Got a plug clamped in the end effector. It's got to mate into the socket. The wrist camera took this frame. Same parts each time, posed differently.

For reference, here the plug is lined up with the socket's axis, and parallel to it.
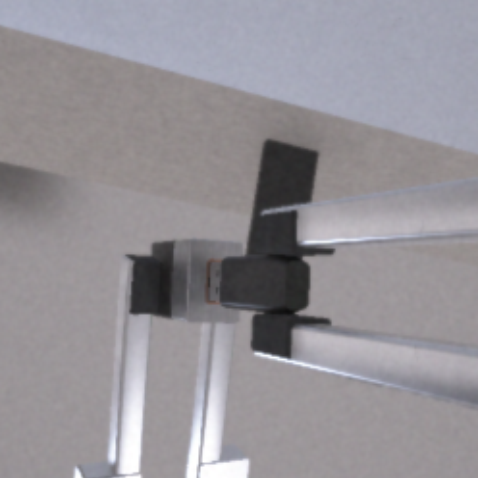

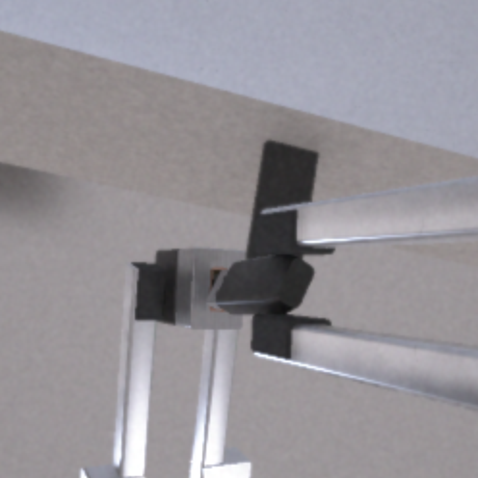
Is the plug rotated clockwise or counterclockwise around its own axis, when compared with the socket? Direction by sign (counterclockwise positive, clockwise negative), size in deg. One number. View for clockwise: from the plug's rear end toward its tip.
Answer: -27

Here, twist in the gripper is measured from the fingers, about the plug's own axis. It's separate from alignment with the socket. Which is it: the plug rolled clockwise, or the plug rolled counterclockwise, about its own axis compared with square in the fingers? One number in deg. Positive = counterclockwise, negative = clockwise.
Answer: -27

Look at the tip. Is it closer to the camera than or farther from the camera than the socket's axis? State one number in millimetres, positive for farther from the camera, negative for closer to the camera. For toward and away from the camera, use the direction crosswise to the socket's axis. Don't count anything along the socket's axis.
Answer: -2.1

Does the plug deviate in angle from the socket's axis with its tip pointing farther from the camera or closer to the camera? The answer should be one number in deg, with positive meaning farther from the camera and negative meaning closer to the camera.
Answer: 2

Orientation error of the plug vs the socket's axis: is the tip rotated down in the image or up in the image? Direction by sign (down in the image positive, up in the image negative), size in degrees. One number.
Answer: 4
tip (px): (218, 289)
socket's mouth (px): (219, 289)

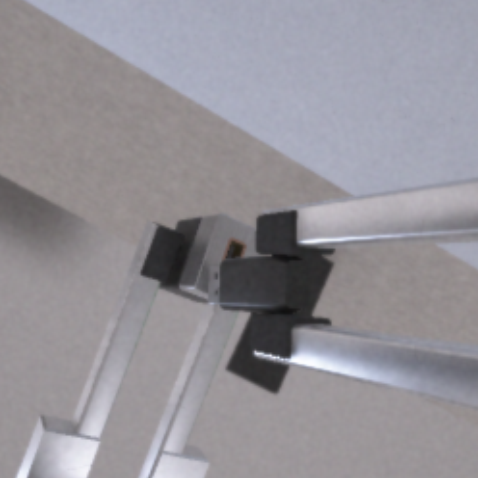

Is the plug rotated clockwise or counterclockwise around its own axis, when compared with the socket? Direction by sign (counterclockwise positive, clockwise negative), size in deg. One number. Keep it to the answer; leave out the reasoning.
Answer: 18

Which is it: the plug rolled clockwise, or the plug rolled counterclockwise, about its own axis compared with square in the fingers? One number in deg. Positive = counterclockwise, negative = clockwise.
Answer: 0

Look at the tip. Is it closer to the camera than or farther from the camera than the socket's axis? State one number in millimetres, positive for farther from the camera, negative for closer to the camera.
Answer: -7.0

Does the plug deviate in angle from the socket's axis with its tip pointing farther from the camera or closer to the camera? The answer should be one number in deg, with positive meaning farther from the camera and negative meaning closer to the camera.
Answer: -1

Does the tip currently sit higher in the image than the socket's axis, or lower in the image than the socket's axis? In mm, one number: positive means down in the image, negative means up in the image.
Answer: 7.7

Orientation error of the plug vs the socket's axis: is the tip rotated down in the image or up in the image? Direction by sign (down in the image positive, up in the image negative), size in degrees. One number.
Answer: 1
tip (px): (214, 284)
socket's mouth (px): (231, 260)

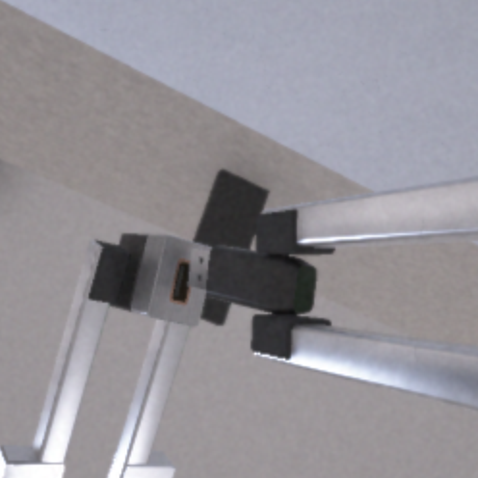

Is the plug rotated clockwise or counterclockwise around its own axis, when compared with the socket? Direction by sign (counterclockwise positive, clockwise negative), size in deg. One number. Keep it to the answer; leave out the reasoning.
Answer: 11

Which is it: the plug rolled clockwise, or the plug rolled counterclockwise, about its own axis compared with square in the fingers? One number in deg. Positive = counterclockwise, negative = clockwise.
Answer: 1

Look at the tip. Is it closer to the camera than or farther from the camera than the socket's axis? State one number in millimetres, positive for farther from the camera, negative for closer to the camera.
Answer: 0.4

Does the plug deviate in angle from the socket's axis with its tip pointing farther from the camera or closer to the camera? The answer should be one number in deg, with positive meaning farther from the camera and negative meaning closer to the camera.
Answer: -7

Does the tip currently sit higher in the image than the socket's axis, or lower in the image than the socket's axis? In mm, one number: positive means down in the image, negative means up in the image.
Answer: -5.1

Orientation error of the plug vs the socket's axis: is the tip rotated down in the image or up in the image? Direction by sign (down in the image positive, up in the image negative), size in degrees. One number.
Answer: -3
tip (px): (195, 267)
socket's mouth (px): (182, 281)
